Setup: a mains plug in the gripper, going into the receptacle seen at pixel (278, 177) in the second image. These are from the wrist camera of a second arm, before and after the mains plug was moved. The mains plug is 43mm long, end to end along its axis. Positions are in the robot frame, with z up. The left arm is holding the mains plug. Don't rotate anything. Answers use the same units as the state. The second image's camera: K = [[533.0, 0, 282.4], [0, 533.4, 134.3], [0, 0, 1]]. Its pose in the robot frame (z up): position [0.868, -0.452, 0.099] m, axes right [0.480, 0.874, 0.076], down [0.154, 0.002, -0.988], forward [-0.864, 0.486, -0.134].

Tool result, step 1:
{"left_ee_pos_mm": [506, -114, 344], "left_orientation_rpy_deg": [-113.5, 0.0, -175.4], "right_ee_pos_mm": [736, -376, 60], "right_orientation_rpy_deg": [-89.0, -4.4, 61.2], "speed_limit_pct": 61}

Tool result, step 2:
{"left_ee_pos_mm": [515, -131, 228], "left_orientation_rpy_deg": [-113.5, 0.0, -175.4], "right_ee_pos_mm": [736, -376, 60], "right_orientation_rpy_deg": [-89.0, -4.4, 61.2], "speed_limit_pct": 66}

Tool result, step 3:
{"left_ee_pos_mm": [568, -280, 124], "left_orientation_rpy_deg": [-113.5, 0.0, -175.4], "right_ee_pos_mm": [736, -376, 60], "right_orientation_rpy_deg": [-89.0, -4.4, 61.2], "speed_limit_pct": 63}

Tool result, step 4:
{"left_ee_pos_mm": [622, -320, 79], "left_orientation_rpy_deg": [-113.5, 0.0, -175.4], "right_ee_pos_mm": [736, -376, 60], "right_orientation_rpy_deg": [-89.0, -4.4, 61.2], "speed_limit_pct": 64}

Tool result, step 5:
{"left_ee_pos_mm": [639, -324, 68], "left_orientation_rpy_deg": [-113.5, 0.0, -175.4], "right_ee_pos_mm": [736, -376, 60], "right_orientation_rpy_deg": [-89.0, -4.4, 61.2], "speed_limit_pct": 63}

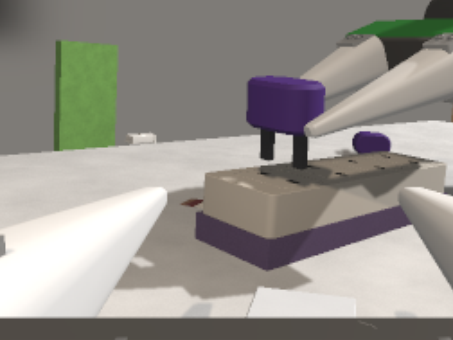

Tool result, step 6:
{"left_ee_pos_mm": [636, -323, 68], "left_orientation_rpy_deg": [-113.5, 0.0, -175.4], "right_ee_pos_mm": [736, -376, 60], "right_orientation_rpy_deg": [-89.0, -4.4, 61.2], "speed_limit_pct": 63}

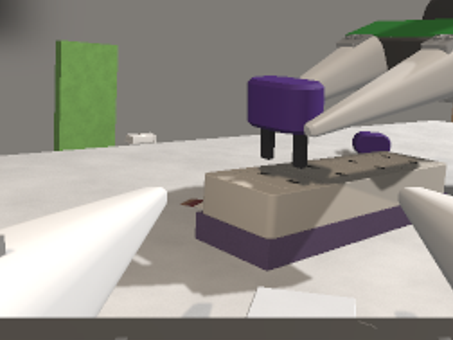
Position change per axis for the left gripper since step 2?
[121, -192, -160]

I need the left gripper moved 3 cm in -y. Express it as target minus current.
[0, -30, 0]

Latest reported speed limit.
63%
